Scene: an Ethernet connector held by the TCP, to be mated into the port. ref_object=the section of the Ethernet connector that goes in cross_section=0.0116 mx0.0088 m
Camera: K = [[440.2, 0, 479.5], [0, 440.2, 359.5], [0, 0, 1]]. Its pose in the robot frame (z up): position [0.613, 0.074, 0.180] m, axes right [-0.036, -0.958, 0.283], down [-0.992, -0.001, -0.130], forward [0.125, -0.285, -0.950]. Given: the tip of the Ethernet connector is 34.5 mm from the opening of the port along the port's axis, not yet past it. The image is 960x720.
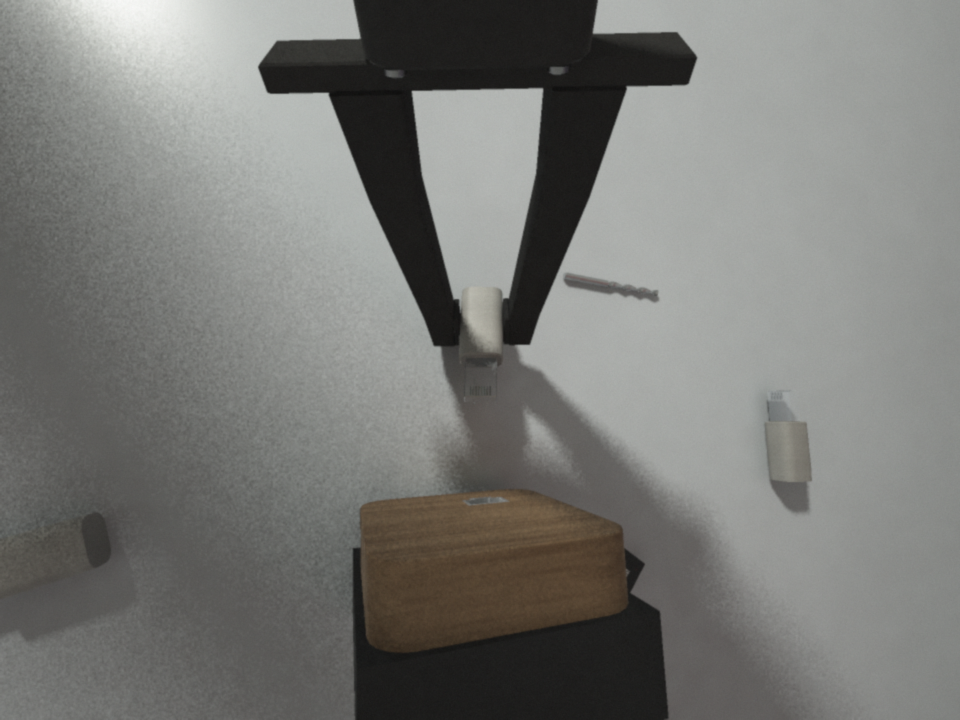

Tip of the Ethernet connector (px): [480, 399]
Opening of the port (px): [485, 501]
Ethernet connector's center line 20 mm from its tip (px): [481, 348]
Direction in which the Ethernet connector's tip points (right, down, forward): [-0.02, 0.92, -0.39]
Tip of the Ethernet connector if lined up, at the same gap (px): [481, 399]
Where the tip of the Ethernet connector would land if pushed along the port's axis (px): [483, 498]
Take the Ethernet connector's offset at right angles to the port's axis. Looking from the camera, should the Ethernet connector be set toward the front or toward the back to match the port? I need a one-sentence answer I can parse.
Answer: It should be set toward the front.
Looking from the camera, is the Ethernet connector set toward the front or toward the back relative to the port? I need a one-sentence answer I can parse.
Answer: It is set toward the back.
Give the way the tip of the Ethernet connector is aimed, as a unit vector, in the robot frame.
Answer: [-0.96, 0.13, 0.25]
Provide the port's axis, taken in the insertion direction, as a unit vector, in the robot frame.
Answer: [-1.00, 0.00, 0.00]
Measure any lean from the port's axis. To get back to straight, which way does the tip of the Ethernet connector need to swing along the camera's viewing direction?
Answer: Away from the camera
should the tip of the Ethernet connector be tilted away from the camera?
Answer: yes
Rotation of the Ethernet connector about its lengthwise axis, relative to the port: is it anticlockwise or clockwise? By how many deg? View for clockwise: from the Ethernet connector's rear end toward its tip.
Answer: 17° clockwise
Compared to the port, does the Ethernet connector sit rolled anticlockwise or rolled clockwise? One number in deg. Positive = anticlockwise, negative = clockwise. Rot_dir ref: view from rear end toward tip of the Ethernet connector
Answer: -17
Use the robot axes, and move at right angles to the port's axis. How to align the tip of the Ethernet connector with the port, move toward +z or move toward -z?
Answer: +z
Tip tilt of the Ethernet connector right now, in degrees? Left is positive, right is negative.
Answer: +3°
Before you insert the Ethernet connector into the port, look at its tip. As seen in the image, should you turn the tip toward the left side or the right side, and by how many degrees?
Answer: The right side, 3 degrees
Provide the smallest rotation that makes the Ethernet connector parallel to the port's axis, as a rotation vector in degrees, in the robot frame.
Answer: [0, -14, 7]
